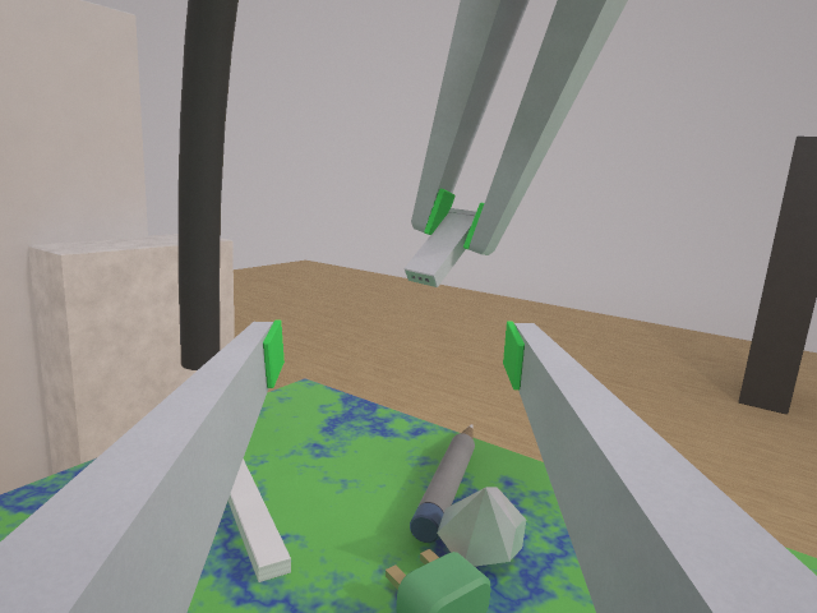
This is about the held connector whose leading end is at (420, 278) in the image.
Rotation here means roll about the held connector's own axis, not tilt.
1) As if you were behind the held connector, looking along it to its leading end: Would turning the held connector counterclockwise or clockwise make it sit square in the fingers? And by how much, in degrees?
counterclockwise, 17 degrees
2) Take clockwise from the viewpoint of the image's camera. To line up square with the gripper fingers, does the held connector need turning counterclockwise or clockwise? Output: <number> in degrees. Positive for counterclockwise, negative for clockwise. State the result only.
-17
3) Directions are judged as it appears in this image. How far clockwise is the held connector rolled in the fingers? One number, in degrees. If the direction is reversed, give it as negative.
-17
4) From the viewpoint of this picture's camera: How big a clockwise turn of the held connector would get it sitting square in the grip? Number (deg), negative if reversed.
17
